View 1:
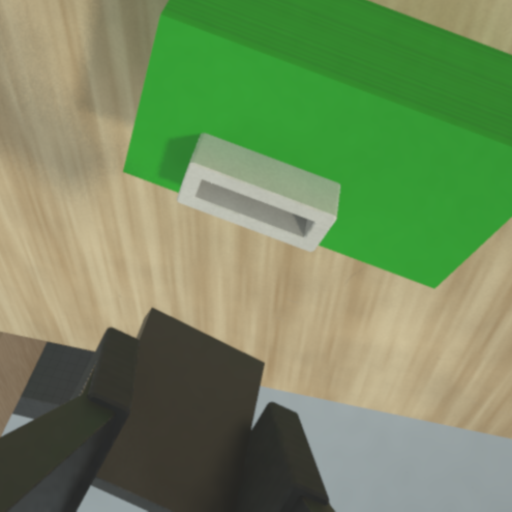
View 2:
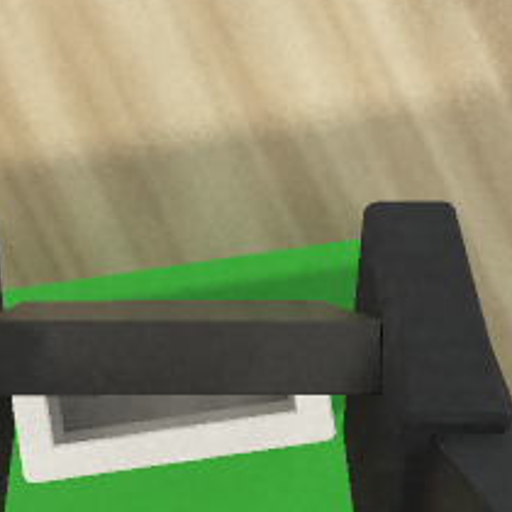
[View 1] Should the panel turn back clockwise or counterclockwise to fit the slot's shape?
counterclockwise

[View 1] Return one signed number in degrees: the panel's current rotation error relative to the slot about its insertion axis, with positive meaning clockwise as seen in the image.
8

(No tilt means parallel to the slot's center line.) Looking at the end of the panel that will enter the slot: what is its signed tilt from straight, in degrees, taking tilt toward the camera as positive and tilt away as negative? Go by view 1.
-2°

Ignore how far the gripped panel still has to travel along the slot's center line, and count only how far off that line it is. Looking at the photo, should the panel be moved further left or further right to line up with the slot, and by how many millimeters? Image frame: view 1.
Further right, 3.4 mm

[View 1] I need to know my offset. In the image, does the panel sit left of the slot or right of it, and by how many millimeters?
Left of it, 3.4 mm

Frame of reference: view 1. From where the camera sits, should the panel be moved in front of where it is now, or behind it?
in front

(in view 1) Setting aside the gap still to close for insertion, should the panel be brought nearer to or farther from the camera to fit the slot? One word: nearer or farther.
nearer
